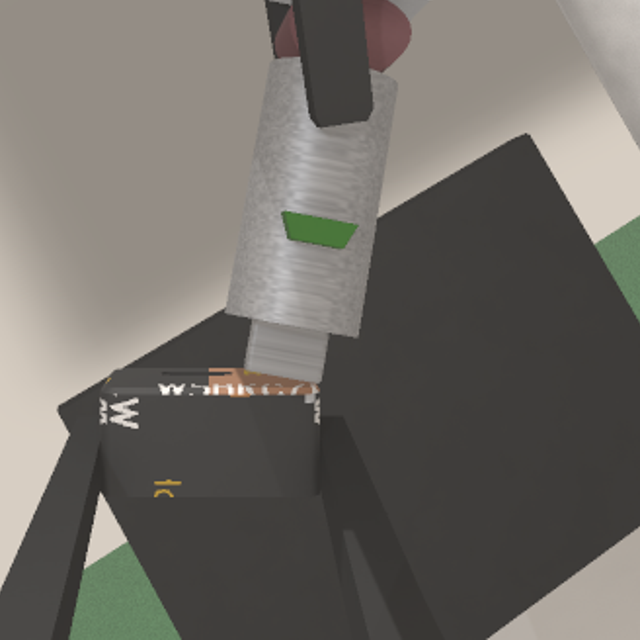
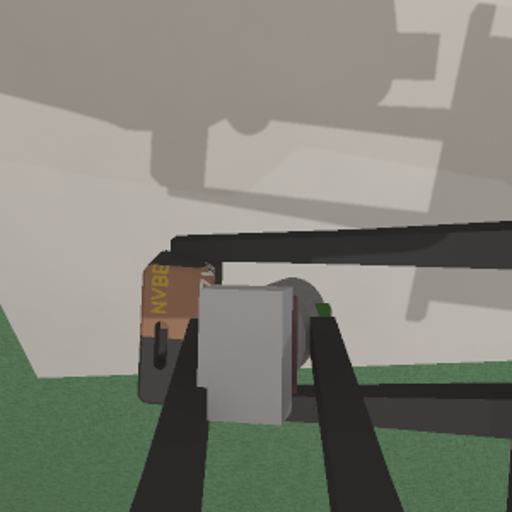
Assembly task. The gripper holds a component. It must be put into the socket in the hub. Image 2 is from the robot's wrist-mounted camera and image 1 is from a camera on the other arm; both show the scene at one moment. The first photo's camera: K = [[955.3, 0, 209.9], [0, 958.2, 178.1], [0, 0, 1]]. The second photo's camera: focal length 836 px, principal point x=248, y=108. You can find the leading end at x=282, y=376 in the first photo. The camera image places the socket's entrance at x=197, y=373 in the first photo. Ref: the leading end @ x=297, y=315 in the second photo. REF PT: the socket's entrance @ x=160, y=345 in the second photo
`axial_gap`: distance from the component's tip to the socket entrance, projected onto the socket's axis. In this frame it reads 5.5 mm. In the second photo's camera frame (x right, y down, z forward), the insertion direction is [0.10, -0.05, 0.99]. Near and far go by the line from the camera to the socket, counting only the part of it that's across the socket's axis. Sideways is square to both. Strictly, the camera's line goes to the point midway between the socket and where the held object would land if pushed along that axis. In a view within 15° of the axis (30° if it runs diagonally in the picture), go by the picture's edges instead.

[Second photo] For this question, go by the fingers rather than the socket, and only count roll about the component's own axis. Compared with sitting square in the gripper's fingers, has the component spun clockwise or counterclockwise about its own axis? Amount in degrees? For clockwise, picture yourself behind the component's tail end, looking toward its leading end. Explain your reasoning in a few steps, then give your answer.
Across its leading end, its midline runs from x=297, y=337 to x=297, y=293
Square in the fingers, that would run from x=298, y=337 to x=297, y=293
So it's rolled about 2° clockwise
=> 2° clockwise

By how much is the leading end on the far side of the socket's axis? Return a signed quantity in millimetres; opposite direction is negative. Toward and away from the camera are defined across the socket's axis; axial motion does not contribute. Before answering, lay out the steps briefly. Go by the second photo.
The second photo: leading end at x=297, y=315, socket at x=160, y=345
The first photo: leading end at x=282, y=376, socket at x=197, y=373
Let g be the gap along the axis, d the offset away from the second photo's camera, and s the offset to the right in the second photo
s ≈ 26.5 mm
In the second photo it looks -21.0 mm out along the axis: 0.37 g + 0.91 d - 0.16 s = -21.0
In the first photo it looks -0.4 mm out along the axis: 0.98 g + 0.06 d - 0.18 s = -0.4
Solving: g = 5.7 mm, d = -20.7 mm
=> -20.7

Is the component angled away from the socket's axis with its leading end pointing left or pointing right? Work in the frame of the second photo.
Right

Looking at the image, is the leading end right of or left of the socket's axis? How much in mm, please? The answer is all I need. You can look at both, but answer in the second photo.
26.5 mm right

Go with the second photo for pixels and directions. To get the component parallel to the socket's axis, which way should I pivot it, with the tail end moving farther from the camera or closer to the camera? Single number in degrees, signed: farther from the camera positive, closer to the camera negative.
+8

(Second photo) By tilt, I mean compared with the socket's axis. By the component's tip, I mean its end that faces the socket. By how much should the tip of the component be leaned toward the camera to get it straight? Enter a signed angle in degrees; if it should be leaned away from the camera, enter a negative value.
8°

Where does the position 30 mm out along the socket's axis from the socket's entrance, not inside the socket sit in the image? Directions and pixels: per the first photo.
x=197, y=186

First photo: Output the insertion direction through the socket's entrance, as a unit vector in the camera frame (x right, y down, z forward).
[0.00, 1.00, -0.01]

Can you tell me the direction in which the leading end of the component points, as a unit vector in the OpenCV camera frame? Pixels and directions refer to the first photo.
[-0.18, 0.97, -0.13]

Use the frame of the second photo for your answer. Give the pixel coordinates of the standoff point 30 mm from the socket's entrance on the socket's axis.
x=129, y=395

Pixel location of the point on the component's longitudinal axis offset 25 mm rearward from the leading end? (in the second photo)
x=278, y=328

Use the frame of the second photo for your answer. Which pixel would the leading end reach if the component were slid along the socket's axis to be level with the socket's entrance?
x=298, y=308

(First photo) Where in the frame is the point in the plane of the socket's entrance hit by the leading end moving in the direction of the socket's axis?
x=282, y=420

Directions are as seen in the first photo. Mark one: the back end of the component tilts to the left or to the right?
right

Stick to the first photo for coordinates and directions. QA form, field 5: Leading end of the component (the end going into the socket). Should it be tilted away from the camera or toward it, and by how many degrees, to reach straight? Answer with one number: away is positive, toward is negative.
7°
